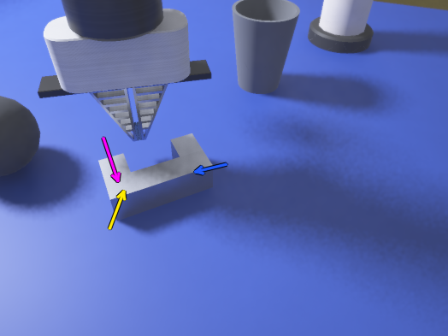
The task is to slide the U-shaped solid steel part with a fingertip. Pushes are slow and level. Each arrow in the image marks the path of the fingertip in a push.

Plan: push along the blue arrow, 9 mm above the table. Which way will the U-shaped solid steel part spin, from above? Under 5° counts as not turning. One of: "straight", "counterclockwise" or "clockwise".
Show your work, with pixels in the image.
The push goes from [226, 164] to [195, 171].
In the image, it goes mostly left.
The center of mass is at [158, 177].
The push's line passes through the center of mass.
Pushing left, through the center of mass, slides it with almost no turn.
Answer: straight
